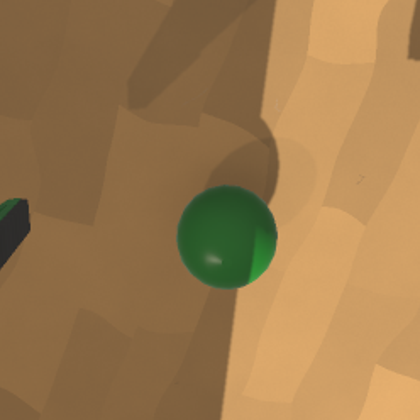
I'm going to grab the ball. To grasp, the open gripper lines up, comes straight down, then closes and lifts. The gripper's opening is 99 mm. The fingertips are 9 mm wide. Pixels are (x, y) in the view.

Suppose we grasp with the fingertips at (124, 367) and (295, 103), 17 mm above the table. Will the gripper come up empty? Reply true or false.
false
